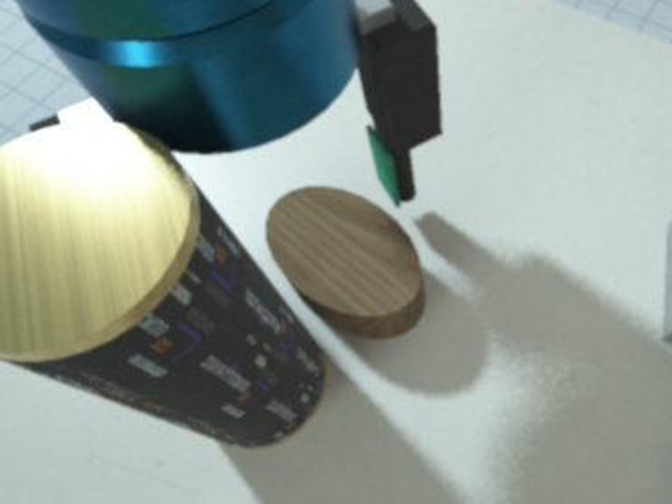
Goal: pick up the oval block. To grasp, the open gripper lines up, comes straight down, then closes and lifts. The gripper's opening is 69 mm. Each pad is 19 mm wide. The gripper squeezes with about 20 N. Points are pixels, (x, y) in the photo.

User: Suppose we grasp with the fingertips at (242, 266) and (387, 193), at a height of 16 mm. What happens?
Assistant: It's held firmly, and lifts cleanly.
